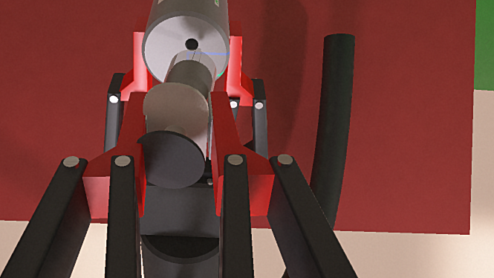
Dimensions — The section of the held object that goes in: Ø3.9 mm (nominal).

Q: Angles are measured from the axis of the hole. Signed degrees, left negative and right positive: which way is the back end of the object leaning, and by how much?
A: -5.9°
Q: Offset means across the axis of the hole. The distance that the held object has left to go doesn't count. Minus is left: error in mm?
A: 3.4 mm
